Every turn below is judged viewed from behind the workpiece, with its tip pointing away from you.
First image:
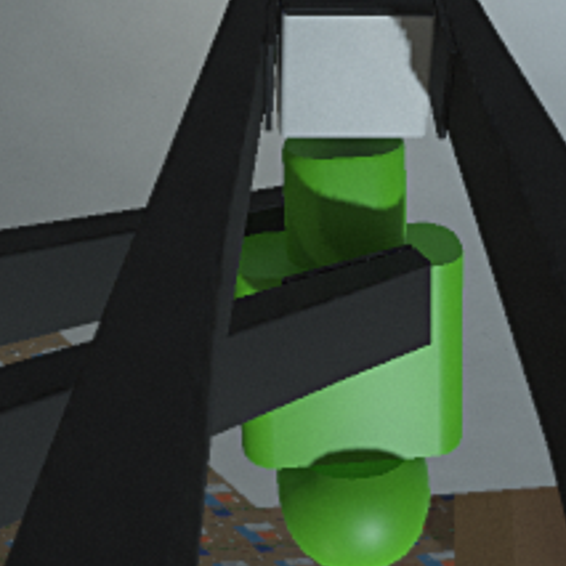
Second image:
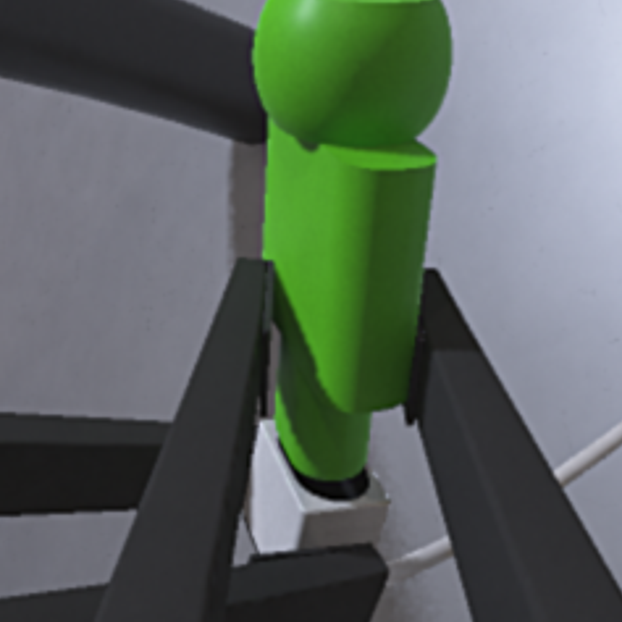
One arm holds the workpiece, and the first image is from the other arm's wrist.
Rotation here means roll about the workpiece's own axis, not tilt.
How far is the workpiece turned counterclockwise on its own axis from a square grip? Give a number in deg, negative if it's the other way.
+18
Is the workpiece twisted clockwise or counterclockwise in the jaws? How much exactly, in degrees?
18° counterclockwise
